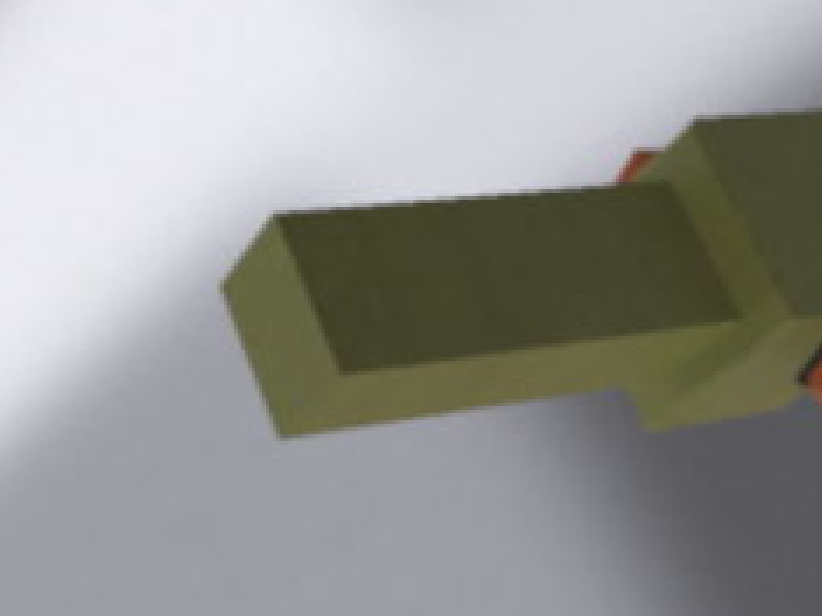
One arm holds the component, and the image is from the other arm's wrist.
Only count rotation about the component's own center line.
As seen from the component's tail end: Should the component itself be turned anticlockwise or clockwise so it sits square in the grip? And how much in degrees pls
20.0° clockwise

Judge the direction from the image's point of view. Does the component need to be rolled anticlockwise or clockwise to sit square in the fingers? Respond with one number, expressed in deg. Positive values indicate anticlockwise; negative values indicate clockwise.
20.0

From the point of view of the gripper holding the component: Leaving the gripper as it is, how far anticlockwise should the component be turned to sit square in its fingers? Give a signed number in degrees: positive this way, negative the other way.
-20.0

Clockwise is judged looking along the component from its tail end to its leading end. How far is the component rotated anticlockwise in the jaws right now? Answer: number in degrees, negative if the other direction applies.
20.0
